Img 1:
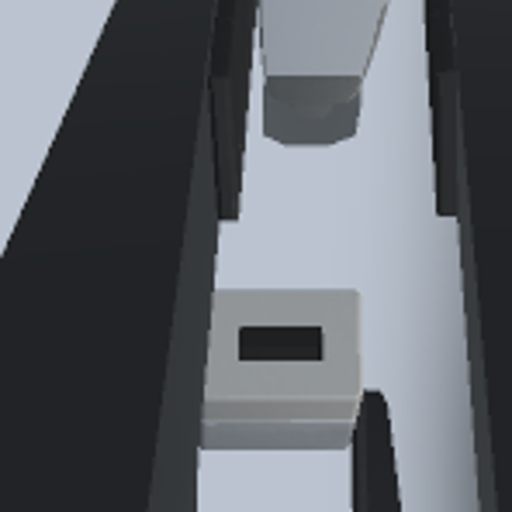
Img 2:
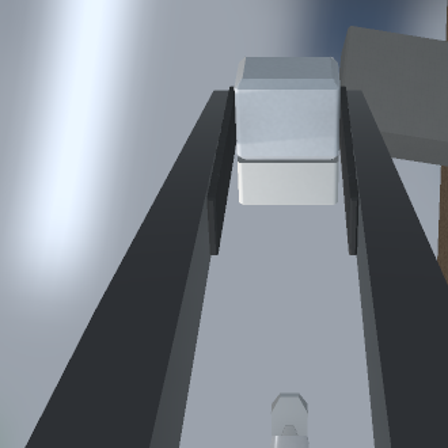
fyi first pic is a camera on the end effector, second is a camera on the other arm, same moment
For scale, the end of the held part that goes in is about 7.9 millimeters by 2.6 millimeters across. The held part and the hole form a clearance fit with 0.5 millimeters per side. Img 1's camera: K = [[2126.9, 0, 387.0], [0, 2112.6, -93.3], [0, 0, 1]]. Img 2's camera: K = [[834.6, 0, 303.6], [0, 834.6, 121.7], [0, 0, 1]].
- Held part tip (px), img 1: (306, 138)
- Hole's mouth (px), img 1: (281, 343)
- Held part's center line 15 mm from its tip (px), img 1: (315, 68)
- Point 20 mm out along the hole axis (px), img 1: (288, 286)
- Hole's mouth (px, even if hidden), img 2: (289, 188)
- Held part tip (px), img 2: (289, 395)
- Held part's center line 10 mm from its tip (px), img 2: (289, 428)
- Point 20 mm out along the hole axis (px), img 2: (289, 276)
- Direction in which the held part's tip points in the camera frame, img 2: [0.00, -0.89, -0.45]
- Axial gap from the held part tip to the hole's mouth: 53.4 mm
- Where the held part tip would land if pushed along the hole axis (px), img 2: (287, 180)
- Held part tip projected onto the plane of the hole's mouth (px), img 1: (284, 320)
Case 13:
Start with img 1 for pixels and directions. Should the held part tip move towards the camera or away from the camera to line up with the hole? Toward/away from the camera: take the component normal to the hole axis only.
Towards
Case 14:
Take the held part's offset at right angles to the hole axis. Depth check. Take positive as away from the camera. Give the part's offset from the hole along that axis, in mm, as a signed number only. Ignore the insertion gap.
+2.6
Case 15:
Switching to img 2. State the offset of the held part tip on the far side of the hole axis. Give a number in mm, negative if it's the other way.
2.6
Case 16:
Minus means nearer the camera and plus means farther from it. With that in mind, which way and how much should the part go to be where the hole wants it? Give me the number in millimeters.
-2.6 mm
